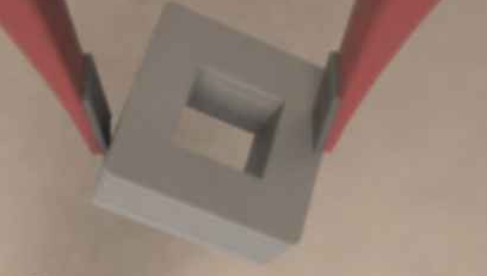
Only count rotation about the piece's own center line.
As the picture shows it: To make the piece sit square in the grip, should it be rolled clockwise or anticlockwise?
anticlockwise
